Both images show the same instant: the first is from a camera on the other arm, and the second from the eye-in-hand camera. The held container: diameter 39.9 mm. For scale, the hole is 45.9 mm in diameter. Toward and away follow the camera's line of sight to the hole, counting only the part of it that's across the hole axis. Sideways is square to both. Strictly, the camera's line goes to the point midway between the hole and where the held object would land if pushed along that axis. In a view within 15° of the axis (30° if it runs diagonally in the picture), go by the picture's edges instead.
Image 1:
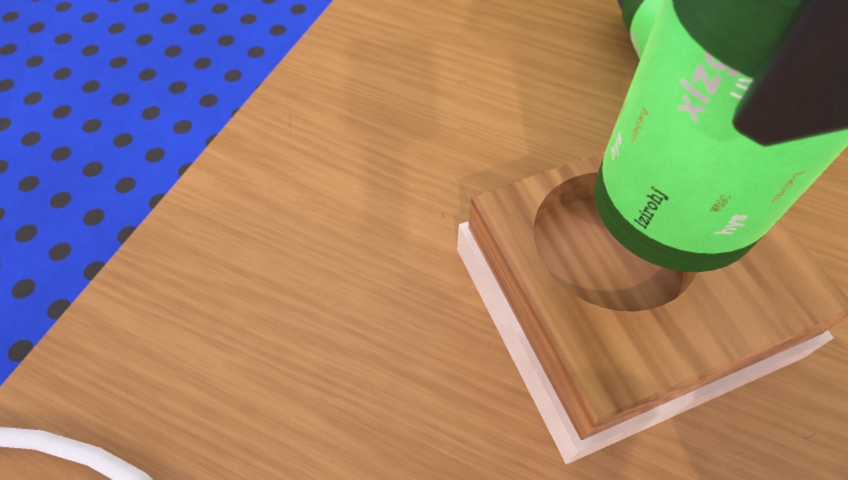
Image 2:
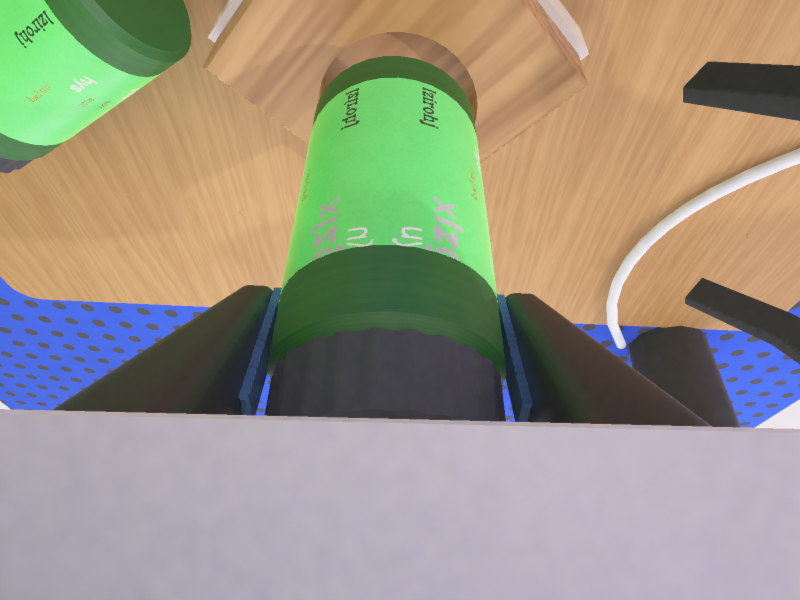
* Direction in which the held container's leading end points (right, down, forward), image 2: [0.01, -0.80, 0.60]
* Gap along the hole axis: 21 mm
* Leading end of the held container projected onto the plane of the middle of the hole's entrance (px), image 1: (647, 248)
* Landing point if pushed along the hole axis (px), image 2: (398, 83)
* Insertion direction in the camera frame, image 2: [0.04, -0.80, 0.60]
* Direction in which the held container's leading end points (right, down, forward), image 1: [0.02, 0.50, 0.87]
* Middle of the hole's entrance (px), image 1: (616, 236)
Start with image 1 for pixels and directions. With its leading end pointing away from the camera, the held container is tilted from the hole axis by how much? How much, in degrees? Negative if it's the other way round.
1.6
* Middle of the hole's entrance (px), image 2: (397, 112)
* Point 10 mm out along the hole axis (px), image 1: (626, 216)
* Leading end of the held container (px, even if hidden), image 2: (394, 129)
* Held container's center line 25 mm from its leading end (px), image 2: (392, 196)
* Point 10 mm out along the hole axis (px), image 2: (396, 133)
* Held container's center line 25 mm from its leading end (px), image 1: (714, 137)
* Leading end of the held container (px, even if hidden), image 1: (674, 204)
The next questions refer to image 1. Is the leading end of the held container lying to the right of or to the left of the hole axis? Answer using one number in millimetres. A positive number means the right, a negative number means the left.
9
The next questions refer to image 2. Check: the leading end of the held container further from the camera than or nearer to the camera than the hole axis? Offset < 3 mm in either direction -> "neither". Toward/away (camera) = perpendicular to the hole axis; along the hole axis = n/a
Nearer
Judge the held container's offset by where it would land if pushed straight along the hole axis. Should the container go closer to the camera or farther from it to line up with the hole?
Farther
